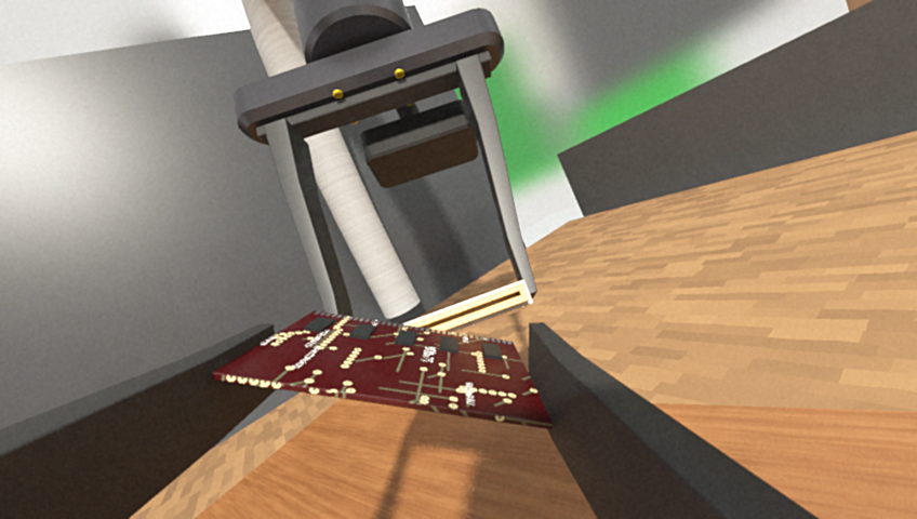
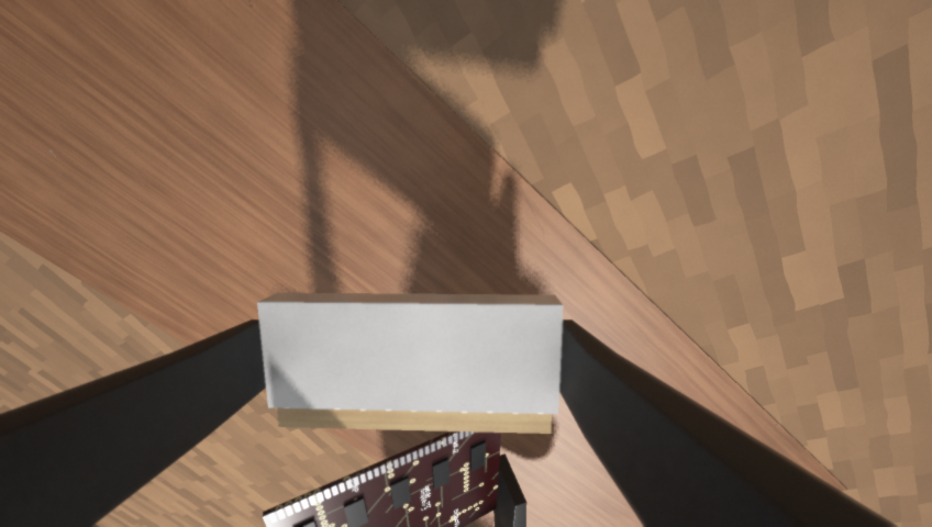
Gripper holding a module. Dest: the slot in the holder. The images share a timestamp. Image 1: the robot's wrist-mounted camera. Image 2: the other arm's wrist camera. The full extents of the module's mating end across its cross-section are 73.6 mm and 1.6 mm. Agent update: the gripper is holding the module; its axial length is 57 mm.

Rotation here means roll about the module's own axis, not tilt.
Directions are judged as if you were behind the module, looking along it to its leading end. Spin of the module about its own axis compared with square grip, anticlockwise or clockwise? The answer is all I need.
clockwise
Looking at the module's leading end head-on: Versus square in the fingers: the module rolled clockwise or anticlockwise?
anticlockwise
